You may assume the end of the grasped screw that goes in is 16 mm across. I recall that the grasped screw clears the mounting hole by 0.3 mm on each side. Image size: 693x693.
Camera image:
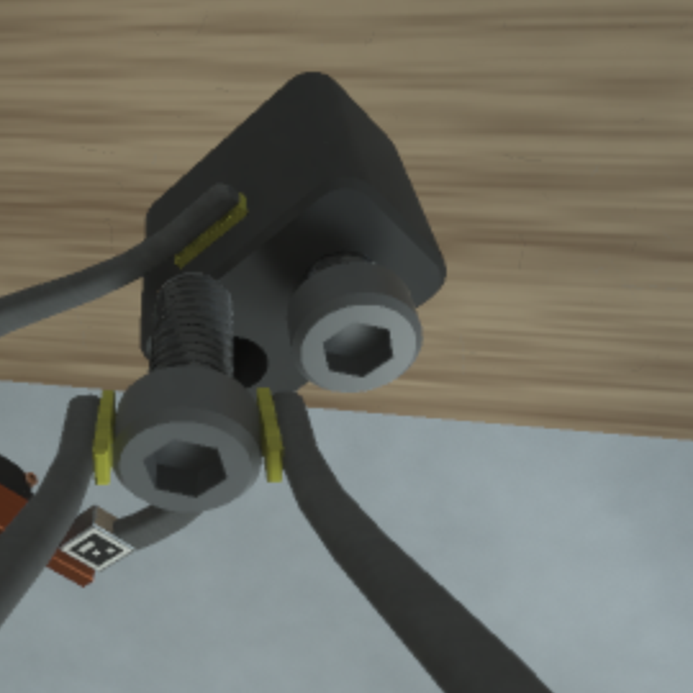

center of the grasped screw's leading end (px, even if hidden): [193, 302]
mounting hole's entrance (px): [231, 364]
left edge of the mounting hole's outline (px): [194, 366]
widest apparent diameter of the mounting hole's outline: 73 px
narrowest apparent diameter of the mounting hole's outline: 55 px
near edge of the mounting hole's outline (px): [230, 336]
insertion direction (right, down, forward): [0.01, -0.63, 0.77]
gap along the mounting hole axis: 7.0 mm
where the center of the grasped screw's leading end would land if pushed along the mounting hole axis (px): [193, 283]
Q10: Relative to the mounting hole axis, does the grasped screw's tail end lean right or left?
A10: left
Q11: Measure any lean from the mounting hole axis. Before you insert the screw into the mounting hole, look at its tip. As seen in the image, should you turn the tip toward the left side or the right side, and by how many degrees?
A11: The left side, 3 degrees
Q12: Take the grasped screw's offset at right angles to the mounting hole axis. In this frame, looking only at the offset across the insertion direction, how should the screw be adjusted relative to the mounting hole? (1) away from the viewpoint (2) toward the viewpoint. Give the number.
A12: 1
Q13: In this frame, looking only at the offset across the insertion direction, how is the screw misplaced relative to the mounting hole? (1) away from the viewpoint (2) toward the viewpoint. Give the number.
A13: 2
